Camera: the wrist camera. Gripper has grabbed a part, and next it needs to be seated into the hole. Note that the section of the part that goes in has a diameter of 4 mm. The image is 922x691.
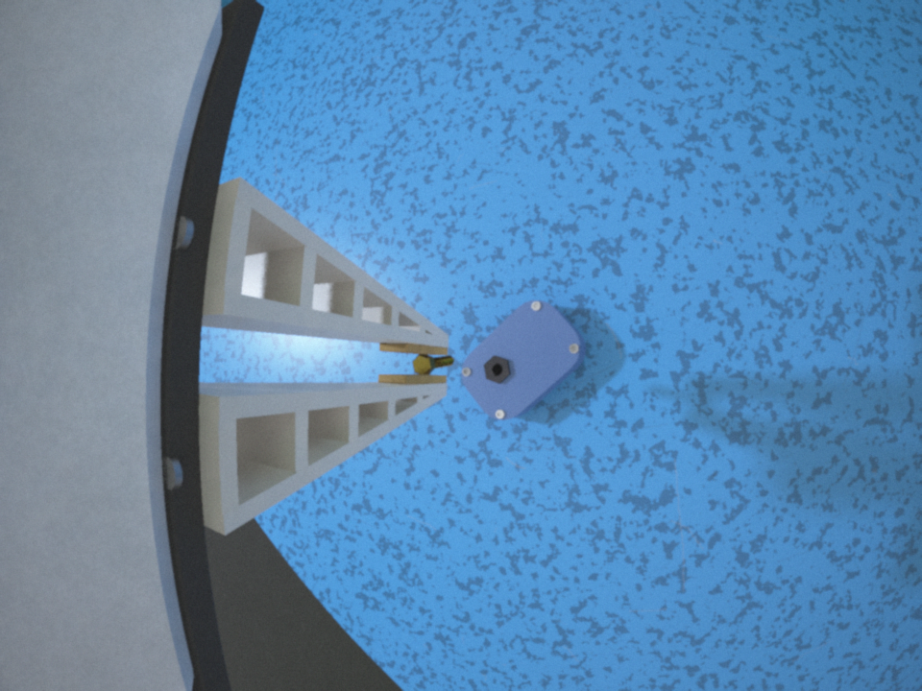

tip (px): x=449, y=360
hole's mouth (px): x=496, y=369
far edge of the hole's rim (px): x=491, y=369
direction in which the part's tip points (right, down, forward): [0.38, -0.03, 0.92]
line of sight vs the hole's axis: 19°
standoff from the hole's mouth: 4.42 cm
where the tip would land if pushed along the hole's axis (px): x=491, y=363
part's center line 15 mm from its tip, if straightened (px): x=430, y=359
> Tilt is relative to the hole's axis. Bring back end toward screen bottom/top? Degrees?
Toward screen top, 5°
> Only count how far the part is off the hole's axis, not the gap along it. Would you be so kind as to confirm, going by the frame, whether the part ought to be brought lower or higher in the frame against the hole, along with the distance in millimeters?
Lower, 2.9 mm
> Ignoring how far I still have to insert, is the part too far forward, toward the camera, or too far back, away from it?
It's too far back.
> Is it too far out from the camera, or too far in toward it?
Too far out from the camera, 2.6 mm.
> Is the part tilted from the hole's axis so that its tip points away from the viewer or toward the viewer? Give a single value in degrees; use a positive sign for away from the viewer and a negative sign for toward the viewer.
+2
